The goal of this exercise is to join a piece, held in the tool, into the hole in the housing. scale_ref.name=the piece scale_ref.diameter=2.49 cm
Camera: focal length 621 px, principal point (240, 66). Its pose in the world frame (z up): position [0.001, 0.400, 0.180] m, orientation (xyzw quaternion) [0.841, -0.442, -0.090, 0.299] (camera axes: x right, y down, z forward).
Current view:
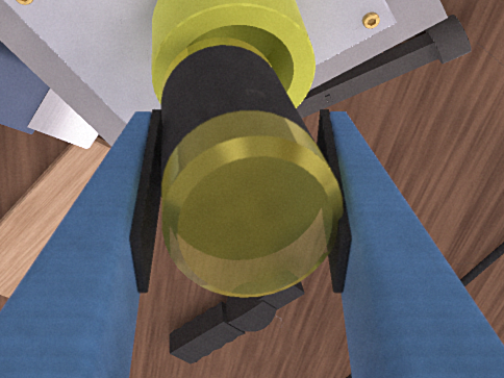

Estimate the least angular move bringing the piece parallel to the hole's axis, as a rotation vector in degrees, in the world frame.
[10, -15, 0]
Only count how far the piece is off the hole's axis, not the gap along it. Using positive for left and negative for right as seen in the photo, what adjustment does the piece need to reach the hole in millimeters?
-3.9 mm
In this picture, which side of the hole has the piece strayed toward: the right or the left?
It has strayed toward the left.
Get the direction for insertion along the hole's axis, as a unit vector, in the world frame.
[0.00, 0.00, -1.00]
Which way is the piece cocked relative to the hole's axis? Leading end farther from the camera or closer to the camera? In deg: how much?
farther, 18°
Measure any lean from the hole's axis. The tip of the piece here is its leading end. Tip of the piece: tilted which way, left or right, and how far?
3° to the left
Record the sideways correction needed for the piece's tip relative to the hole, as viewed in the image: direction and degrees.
Right, 3°
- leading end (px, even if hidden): (219, 90)
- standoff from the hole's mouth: 5.3 mm
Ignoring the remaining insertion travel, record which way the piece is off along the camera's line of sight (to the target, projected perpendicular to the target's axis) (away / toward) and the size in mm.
Toward, 0.7 mm
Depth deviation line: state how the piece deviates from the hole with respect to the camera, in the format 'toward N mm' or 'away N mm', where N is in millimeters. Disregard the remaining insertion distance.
toward 0.7 mm
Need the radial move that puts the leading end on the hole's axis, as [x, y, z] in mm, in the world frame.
[2.2, -3.3, 0.0]
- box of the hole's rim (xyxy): [174, 24, 293, 121]
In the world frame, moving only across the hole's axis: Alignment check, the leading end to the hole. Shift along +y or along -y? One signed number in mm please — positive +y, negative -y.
-3.3
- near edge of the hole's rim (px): (227, 25)
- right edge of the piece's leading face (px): (266, 82)
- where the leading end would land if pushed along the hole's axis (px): (217, 76)
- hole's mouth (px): (234, 75)
